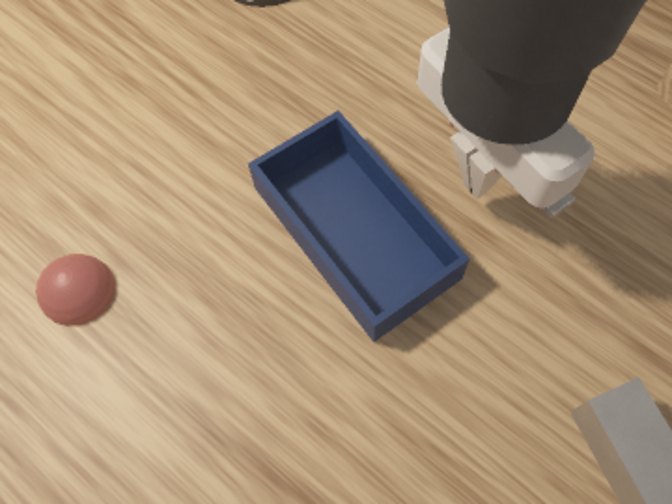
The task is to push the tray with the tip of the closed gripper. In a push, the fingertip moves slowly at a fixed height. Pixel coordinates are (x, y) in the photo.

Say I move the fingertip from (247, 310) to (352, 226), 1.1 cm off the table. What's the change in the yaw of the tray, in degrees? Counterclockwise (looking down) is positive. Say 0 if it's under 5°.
0
